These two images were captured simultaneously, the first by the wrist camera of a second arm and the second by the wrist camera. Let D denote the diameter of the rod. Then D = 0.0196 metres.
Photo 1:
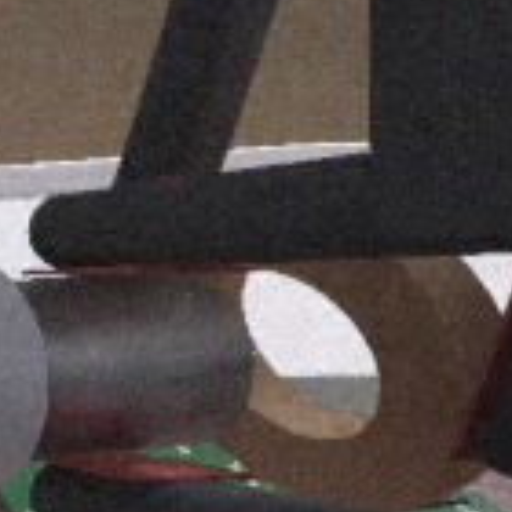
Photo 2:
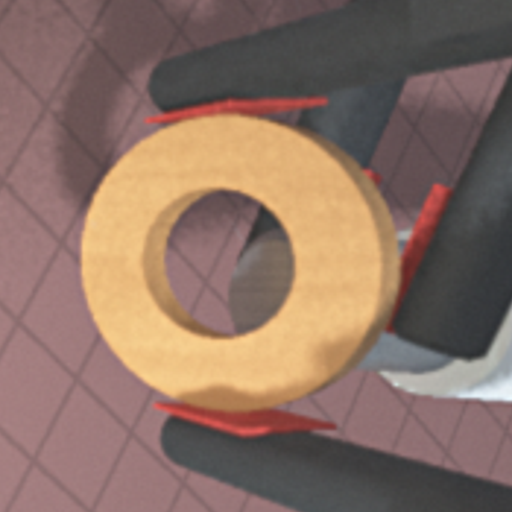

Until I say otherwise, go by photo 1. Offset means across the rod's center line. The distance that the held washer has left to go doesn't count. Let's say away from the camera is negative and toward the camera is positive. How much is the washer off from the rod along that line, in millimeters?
+4.3 mm
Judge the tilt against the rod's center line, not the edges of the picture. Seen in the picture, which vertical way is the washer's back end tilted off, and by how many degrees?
Up, 21.8°
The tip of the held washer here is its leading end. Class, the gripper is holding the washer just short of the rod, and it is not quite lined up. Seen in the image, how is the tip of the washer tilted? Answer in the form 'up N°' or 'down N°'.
down 21.8°
